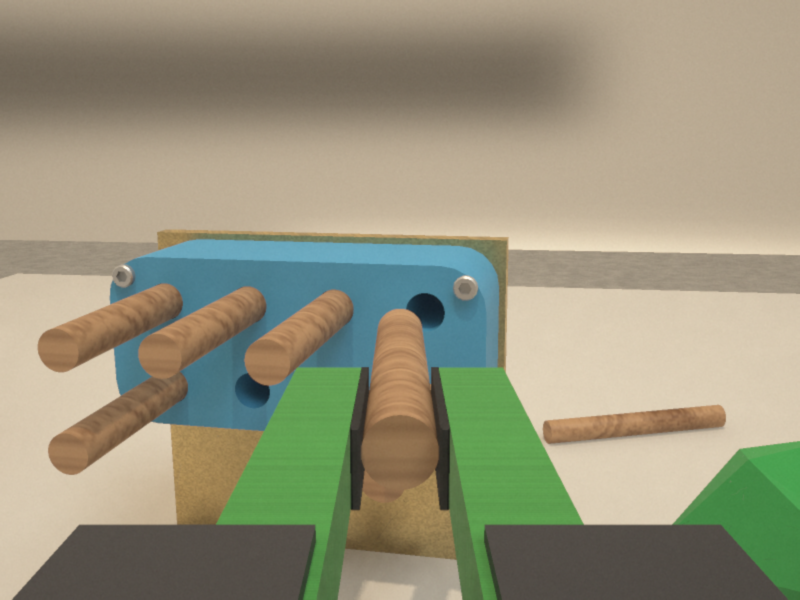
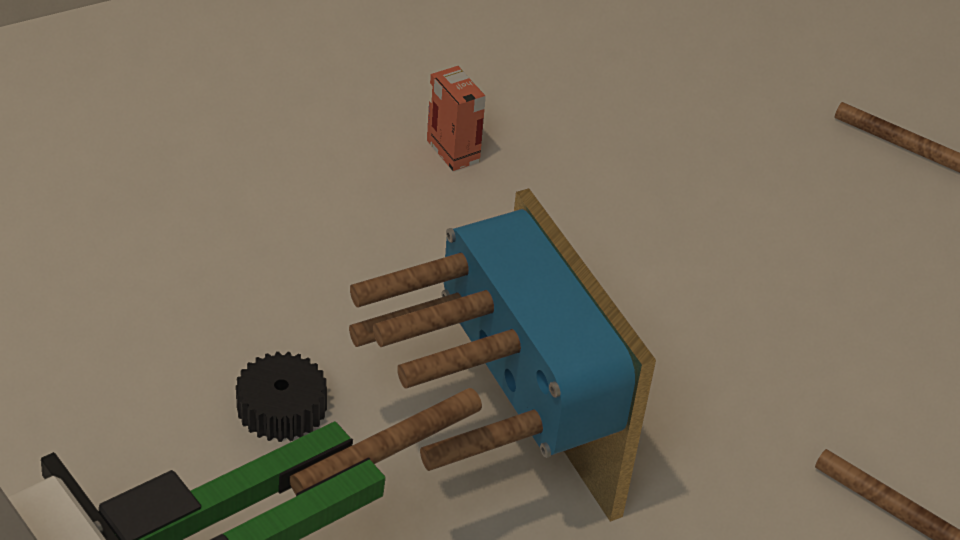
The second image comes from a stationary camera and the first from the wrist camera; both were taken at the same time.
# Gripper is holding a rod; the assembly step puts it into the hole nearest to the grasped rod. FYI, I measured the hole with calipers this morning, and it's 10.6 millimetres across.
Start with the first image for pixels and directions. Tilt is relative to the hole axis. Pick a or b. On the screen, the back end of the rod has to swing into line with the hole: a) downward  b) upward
a
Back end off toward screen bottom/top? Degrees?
Toward screen top, 4°
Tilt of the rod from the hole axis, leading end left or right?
left
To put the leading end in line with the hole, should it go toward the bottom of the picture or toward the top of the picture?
down
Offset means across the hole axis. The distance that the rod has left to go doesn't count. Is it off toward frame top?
Yes
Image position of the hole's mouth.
(425, 312)
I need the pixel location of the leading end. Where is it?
(400, 330)
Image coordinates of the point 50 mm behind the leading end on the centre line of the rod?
(400, 385)
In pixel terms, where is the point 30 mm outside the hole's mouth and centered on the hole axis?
(402, 341)
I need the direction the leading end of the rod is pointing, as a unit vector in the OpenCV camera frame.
[0.00, -0.15, 0.99]
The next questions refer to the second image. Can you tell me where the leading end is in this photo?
(473, 399)
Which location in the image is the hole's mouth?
(542, 382)
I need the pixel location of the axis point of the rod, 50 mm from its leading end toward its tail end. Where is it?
(372, 450)
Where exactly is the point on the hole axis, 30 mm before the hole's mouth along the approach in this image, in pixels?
(476, 403)
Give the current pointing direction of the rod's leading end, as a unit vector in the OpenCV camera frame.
[0.78, -0.35, 0.52]
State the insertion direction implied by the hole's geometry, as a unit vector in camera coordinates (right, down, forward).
[0.90, -0.27, 0.36]
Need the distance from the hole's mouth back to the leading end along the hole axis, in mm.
31.5 mm
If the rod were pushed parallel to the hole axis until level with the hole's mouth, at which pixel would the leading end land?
(542, 376)
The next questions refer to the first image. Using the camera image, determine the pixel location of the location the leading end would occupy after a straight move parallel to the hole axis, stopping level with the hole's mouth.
(424, 301)
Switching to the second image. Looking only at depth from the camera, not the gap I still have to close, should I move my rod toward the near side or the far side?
Toward the far side.
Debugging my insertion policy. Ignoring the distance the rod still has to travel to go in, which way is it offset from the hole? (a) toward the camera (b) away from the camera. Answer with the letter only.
a
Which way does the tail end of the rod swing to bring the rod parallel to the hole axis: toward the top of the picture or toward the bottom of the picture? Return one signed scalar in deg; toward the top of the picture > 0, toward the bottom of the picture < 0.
7
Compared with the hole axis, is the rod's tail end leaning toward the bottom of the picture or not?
yes
